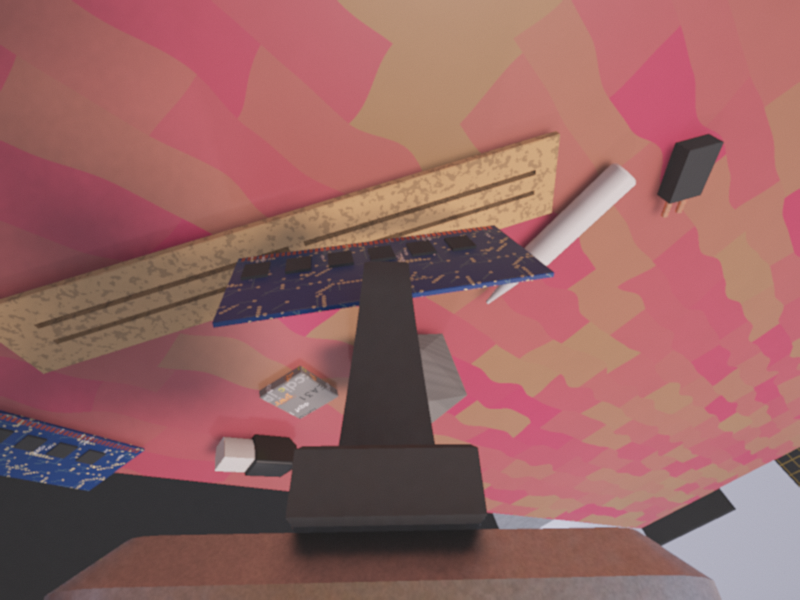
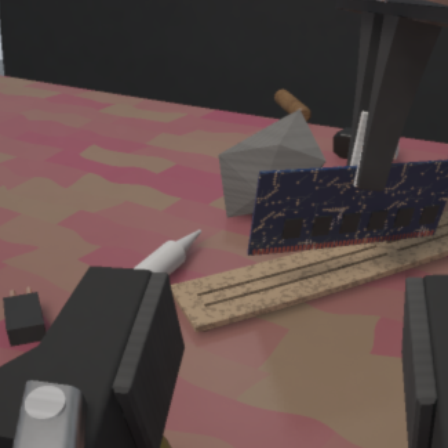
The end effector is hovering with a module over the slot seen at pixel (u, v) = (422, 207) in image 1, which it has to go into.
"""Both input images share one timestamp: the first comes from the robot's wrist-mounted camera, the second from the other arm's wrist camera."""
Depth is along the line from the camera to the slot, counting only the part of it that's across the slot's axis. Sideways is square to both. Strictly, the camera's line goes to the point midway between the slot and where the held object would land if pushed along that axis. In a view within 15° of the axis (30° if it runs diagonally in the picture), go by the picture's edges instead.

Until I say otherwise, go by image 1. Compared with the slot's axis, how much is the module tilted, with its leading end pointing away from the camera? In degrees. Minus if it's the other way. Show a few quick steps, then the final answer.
Leading end at (371, 242)
10 mm back along its center line: (374, 251)
If it were straight, that would be at (377, 259)
The difference has a component of 6.8 px towards the camera
At about 2.16 px/mm, that's 6.8 / 2.16 = 3.1 mm
Its tail end leans asin(3.1 / 10) = 18° that way, so its leading end points away from the camera
Answer: 18
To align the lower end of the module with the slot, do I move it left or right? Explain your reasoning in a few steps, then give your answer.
Leading end at (371, 242), slot at (422, 207)
Gap along the axis ≈ 11.6 mm
Pushed straight in, it lands at (364, 225)
Its miss has a component of 59.9 px left
Scale that way ≈ 2.53 px/mm
Offset = 59.9 / 2.53 = 23.7 mm
Answer: right
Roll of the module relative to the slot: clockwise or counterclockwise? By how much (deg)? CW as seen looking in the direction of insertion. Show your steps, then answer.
Across its leading end, its midline runs from (246, 259) to (487, 227)
Matched to the slot, that would run from (252, 277) to (486, 208)
So it's rolled about 9° clockwise
Answer: clockwise, 9 deg
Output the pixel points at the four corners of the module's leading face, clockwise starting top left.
(245, 257), (487, 225), (487, 229), (246, 261)
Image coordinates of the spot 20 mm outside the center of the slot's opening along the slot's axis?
(439, 236)
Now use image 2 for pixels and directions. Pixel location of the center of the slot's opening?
(301, 279)
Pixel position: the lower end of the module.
(345, 245)
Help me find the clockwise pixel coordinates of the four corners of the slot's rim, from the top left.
(207, 303), (383, 253), (386, 255), (209, 305)
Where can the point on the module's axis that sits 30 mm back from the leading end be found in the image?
(358, 197)
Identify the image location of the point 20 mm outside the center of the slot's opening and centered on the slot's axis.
(300, 241)
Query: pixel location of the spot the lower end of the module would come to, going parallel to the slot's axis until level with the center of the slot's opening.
(345, 266)
